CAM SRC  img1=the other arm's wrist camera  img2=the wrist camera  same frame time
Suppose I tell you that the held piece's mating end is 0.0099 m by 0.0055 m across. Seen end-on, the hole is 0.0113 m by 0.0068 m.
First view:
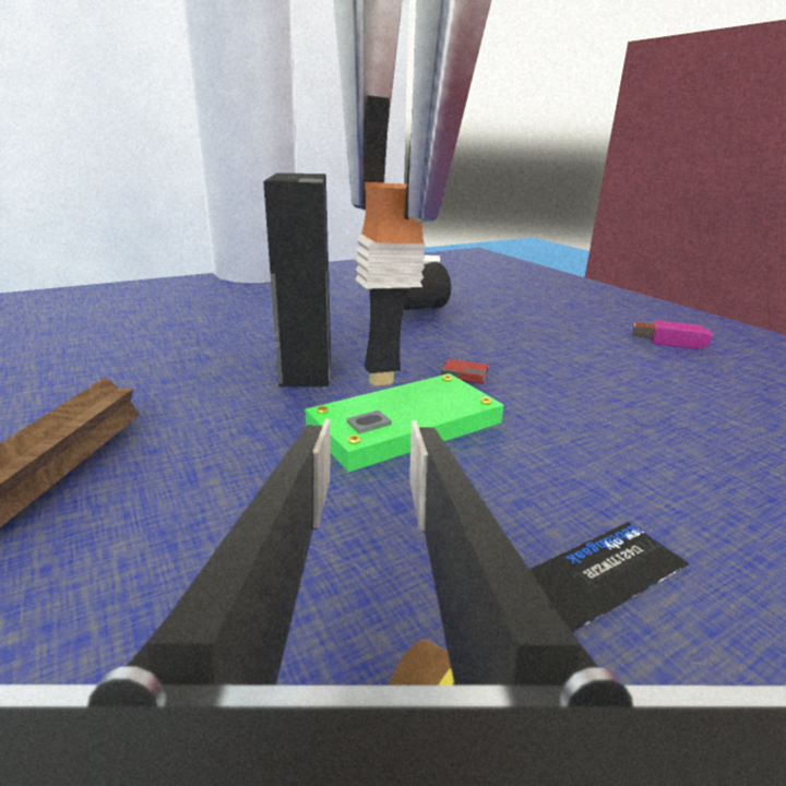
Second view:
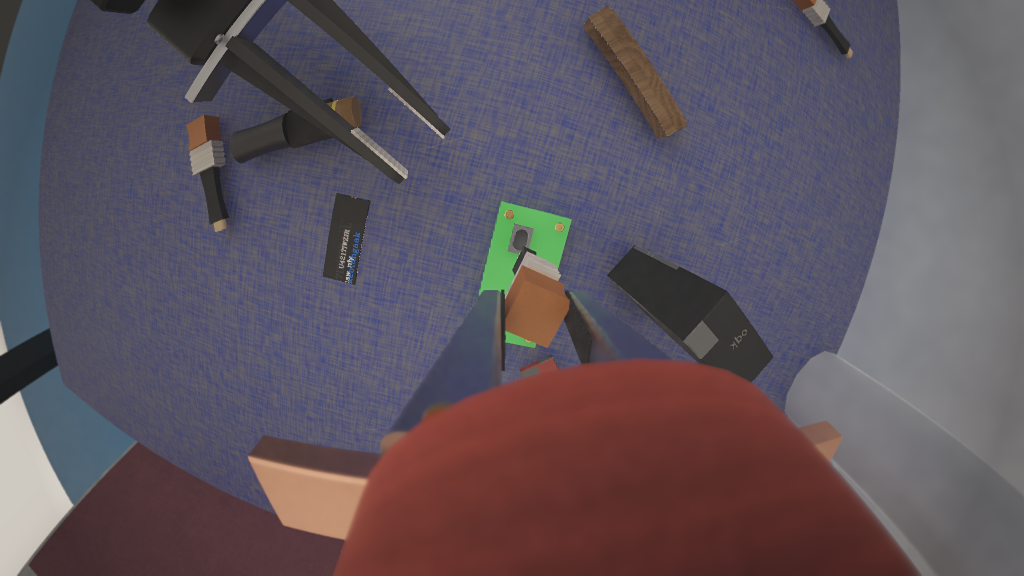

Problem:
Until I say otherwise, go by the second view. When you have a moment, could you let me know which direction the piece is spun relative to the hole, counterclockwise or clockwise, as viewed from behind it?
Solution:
Clockwise
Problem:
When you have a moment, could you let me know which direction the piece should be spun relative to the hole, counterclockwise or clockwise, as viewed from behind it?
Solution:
Counterclockwise
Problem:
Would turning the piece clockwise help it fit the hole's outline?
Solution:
No.
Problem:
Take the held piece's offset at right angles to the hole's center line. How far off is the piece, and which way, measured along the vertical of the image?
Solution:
7 mm toward the bottom
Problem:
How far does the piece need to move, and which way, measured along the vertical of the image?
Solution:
7 mm toward the top
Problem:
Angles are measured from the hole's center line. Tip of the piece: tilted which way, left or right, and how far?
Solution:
2.2° to the right
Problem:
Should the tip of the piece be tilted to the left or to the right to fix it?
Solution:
The tip should be tilted to the left.
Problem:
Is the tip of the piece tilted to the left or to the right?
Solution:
The tip is tilted to the right.
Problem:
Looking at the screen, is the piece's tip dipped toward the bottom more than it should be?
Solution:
No
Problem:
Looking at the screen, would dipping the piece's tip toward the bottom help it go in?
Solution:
Yes
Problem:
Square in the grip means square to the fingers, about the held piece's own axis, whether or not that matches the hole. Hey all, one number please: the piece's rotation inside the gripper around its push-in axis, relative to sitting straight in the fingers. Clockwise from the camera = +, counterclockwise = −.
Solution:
23.3°
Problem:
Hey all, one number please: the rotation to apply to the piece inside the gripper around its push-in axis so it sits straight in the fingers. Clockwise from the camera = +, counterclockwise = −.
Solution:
-23.3°
